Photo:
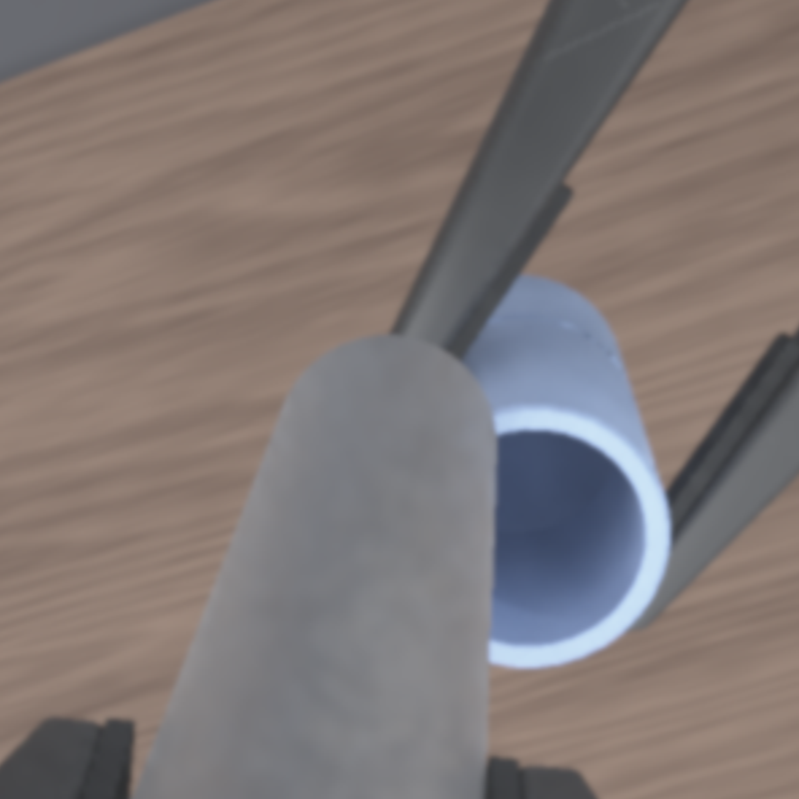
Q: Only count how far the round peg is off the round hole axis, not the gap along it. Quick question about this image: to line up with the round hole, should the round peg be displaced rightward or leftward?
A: It should be displaced rightward.
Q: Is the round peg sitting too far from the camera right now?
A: No
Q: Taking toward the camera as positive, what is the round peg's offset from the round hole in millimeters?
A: 11.4 mm
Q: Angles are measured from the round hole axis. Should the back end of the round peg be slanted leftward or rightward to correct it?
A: It should be slanted rightward.
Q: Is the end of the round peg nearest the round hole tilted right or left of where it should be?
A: right
